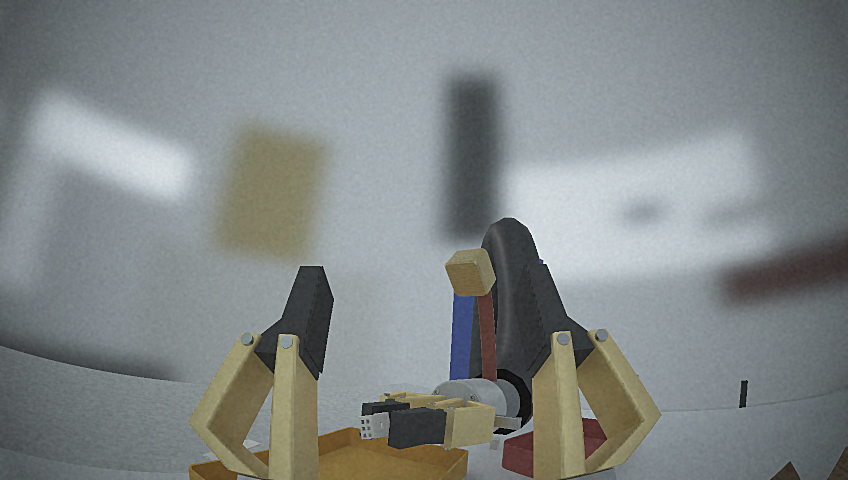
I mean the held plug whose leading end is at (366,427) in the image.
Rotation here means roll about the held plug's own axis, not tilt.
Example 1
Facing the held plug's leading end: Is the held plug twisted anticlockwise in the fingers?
yes
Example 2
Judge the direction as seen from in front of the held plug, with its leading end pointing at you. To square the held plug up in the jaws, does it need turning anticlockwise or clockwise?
clockwise
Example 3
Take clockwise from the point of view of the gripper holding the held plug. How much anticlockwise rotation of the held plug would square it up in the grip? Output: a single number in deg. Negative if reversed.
19
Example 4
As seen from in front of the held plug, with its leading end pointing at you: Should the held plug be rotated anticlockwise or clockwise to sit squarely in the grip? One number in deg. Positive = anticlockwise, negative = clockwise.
-19
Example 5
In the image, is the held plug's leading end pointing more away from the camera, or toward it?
toward
